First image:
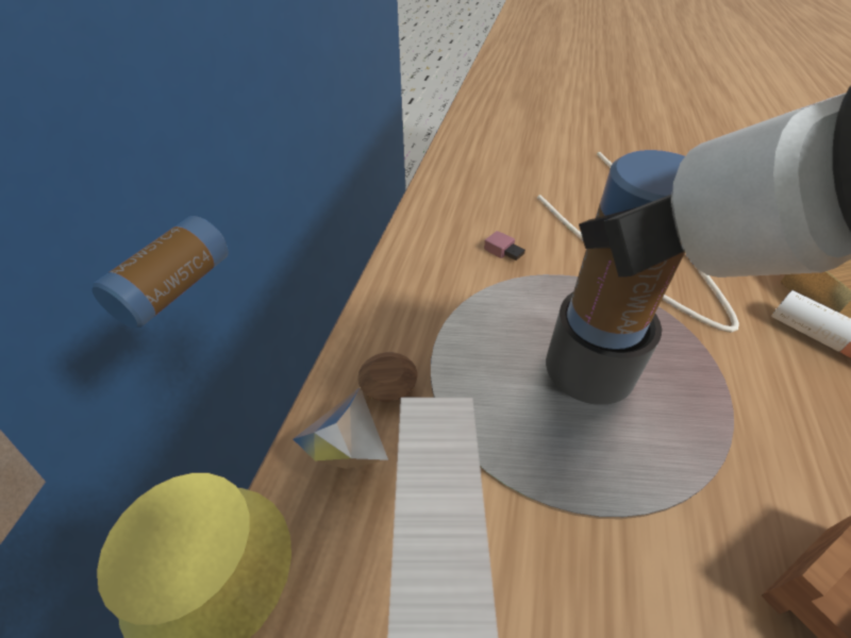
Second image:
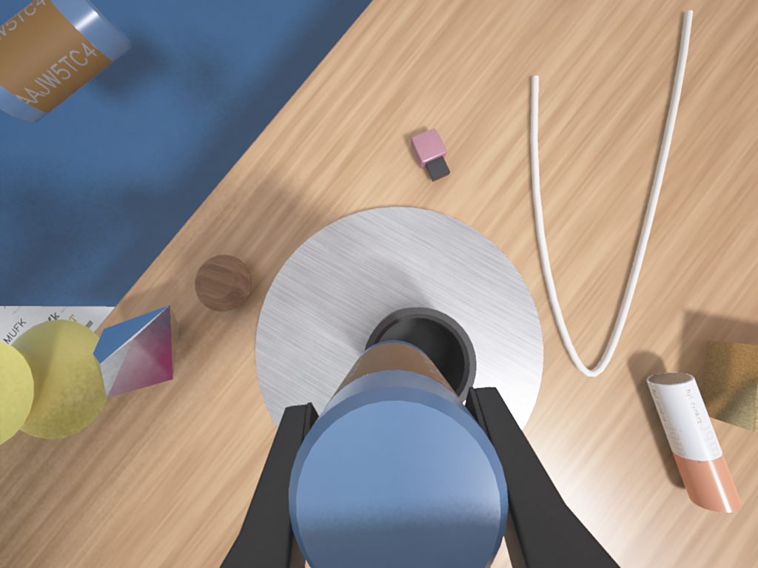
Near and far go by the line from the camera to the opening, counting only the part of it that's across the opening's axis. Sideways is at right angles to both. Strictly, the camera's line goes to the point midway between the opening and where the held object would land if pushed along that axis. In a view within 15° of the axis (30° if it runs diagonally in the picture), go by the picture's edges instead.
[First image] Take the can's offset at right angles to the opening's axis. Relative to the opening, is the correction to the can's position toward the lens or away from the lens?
Away from the lens

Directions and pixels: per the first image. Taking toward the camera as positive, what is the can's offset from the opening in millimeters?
14.3 mm

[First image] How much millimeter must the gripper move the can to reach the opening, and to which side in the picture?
1.7 mm to the right

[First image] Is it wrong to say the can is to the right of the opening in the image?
Yes

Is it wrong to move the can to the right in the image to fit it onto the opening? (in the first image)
No
